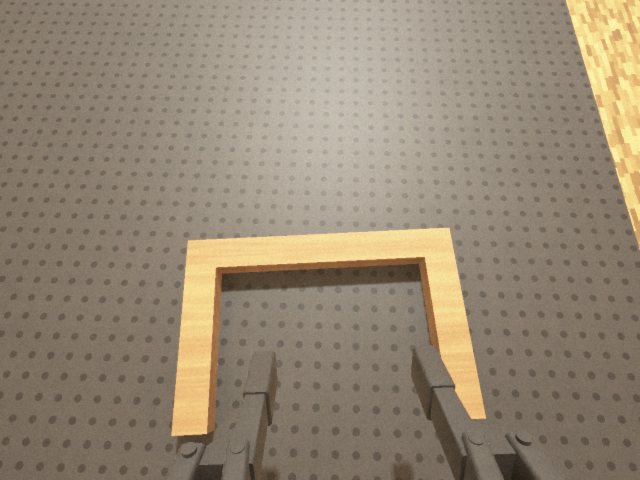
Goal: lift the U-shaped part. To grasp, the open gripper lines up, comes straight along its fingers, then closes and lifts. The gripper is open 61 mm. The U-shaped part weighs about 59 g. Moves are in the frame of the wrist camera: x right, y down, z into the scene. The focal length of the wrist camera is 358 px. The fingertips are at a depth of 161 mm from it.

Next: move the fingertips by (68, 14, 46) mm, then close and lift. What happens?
It's held firmly, and lifts cleanly.

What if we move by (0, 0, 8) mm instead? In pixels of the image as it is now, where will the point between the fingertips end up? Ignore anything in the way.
(343, 358)

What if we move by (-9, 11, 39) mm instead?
(323, 360)

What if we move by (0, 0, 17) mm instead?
(341, 352)

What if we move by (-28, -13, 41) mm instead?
(289, 315)
